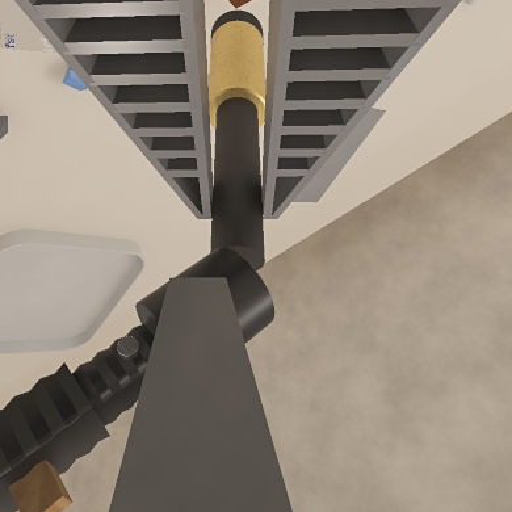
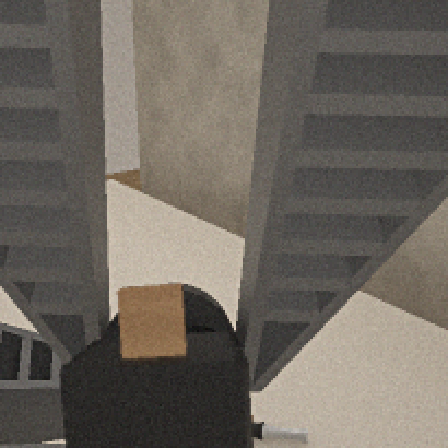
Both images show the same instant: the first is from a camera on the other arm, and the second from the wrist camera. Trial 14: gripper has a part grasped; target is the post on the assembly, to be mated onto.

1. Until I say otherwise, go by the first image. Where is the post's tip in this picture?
x=237, y=261
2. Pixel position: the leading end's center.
x=243, y=285
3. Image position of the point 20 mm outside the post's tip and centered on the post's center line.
x=237, y=339
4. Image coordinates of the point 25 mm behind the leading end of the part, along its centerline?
x=154, y=351
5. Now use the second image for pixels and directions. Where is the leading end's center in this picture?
x=174, y=341
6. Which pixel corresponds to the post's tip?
x=186, y=373
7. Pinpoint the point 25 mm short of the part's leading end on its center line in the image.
x=169, y=361
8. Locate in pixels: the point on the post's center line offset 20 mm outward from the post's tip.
x=188, y=297
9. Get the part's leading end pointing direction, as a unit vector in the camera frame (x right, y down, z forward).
[0.08, -0.13, 0.99]
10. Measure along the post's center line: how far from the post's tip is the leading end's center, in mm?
7.7 mm
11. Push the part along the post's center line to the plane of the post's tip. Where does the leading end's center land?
x=174, y=368
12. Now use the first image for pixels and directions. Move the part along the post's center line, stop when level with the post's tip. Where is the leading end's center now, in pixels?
x=242, y=256
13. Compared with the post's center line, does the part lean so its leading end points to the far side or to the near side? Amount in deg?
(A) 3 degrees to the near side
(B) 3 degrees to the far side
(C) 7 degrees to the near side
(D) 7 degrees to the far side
D
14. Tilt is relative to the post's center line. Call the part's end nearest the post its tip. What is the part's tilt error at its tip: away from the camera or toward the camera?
The tip is off by 7° away from the camera.
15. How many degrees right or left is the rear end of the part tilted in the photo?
48° left.
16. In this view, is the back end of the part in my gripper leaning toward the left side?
Yes
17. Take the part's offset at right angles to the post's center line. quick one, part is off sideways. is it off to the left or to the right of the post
to the right
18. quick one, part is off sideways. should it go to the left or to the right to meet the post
to the left
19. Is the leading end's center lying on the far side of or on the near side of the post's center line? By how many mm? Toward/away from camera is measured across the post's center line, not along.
2.1 mm to the near side
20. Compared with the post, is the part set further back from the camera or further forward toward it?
Further forward
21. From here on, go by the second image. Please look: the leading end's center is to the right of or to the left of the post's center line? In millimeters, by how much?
2.2 mm left
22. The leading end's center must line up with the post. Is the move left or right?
Right
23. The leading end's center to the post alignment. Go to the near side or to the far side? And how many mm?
1.2 mm to the near side
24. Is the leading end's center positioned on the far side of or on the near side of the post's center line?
Far side
